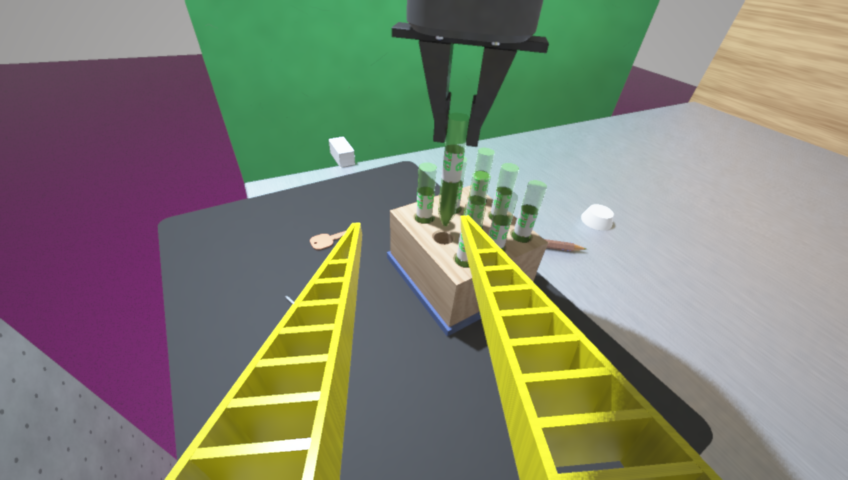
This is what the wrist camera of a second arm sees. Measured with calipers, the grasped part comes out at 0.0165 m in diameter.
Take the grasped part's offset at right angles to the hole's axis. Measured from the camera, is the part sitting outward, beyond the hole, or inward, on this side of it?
Outward
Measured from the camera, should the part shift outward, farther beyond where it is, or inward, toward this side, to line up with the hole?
Inward
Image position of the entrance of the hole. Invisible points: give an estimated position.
[443, 236]
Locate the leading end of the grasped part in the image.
[445, 225]
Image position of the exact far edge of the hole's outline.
[444, 230]
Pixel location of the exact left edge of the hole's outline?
[433, 235]
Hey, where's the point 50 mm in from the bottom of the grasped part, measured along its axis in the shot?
[450, 180]
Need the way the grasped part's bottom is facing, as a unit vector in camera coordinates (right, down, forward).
[-0.06, 0.75, 0.66]
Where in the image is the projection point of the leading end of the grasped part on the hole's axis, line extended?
[444, 229]
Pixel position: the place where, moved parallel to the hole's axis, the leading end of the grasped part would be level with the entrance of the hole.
[444, 232]
